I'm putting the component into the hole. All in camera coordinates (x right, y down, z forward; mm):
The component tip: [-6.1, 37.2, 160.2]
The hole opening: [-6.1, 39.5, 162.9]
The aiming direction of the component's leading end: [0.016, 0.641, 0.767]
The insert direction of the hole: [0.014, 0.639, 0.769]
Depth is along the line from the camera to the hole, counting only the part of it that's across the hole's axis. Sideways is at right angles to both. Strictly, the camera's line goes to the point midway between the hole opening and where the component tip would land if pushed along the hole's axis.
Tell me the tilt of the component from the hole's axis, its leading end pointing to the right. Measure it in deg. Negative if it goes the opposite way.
0
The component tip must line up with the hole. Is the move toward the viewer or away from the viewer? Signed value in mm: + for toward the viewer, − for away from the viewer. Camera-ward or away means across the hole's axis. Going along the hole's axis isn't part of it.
0.0
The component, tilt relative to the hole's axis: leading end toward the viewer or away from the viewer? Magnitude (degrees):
0 degrees
